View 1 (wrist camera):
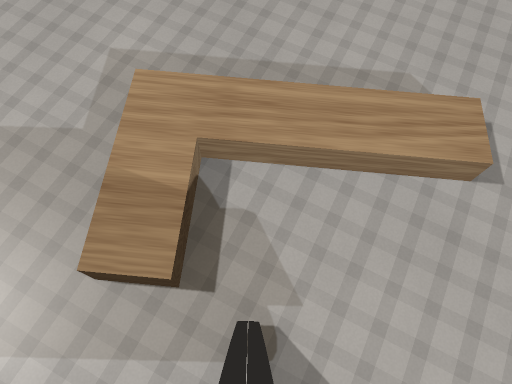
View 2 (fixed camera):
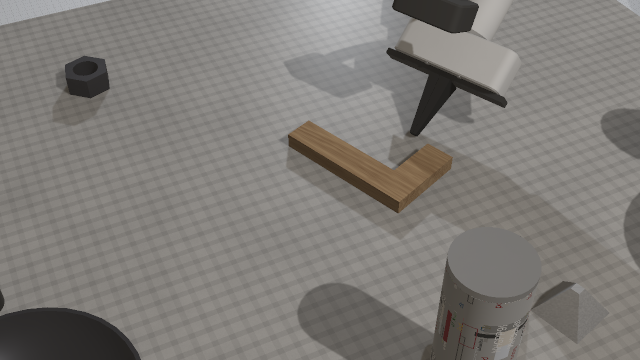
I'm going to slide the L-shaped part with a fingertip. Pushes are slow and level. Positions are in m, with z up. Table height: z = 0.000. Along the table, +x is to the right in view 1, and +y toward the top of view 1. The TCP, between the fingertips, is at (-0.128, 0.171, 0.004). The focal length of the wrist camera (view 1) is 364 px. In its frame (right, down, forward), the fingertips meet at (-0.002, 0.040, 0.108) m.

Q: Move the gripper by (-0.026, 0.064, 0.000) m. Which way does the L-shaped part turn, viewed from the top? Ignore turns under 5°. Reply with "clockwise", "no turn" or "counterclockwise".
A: clockwise

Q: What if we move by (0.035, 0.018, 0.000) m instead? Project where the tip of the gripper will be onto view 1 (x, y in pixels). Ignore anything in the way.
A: (357, 268)
